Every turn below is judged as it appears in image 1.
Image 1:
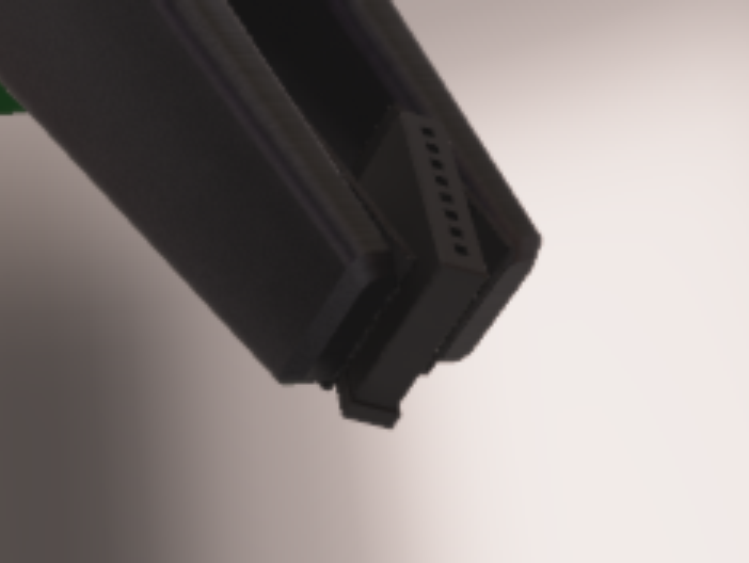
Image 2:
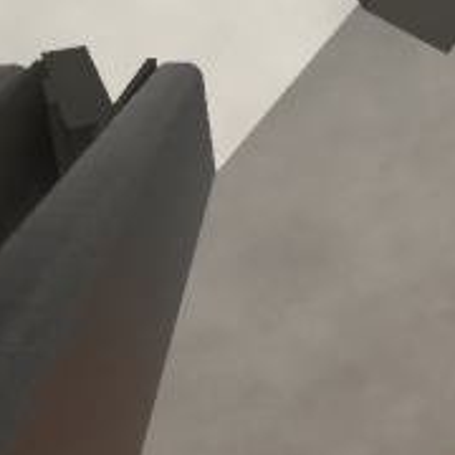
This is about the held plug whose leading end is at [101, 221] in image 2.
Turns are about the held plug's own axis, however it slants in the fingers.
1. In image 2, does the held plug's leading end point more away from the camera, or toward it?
Away
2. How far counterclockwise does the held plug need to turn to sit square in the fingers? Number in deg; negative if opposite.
27
